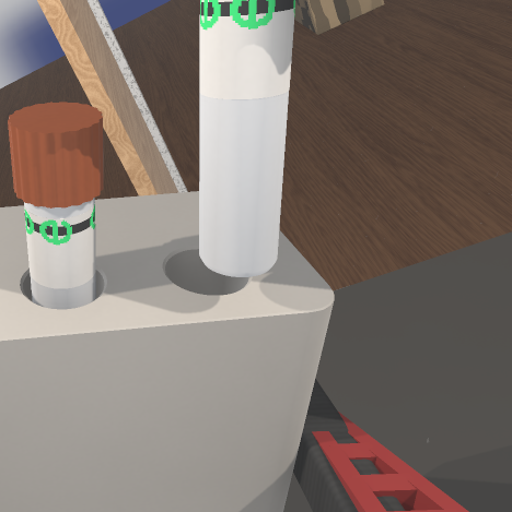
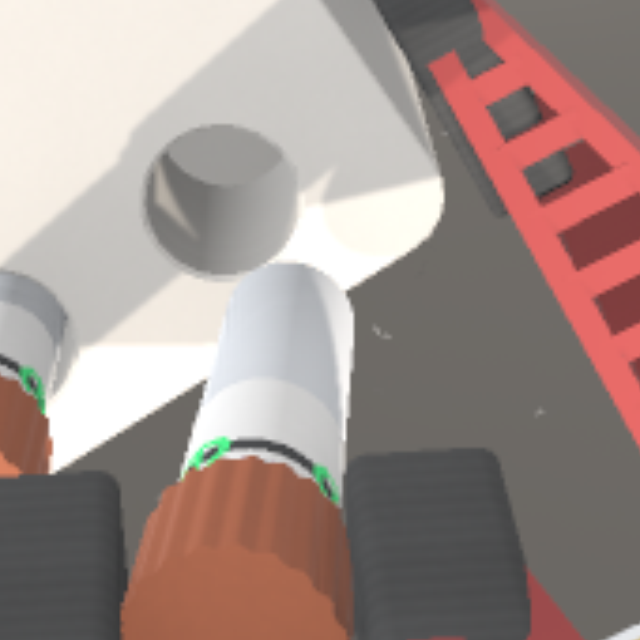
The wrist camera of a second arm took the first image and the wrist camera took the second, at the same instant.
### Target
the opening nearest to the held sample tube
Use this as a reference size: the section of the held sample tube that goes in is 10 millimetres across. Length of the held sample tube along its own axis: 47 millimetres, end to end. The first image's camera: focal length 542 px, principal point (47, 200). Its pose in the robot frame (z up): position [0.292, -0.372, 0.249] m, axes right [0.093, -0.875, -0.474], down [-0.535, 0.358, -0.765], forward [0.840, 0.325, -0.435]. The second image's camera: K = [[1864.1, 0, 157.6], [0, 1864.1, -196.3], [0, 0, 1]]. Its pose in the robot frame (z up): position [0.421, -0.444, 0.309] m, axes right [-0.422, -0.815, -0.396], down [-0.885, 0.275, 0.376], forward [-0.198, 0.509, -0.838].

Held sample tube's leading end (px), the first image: (237, 260)
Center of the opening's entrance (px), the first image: (206, 268)
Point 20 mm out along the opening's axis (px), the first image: (218, 149)
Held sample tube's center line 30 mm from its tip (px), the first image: (245, 30)
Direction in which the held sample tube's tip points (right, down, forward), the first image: [0.10, 0.92, 0.38]
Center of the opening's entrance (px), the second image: (222, 203)
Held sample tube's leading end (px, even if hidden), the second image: (290, 319)
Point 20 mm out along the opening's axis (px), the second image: (218, 307)
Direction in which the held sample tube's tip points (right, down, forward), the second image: [0.13, -0.10, 0.99]
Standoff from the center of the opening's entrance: 7.2 mm
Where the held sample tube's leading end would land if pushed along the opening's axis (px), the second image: (288, 281)
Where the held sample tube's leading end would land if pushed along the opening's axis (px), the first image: (231, 302)
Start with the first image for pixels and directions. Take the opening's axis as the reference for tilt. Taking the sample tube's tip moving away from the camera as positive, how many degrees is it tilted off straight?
-4°
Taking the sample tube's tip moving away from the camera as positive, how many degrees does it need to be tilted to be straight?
4°
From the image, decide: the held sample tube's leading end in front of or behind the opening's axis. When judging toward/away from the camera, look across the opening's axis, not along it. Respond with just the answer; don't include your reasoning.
In front
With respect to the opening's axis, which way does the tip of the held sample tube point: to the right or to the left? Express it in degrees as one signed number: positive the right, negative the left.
4
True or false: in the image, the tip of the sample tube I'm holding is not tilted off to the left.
True
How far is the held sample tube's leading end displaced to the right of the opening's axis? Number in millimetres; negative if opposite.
4.0
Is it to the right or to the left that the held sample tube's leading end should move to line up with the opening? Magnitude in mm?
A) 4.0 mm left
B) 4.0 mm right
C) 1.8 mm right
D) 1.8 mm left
A
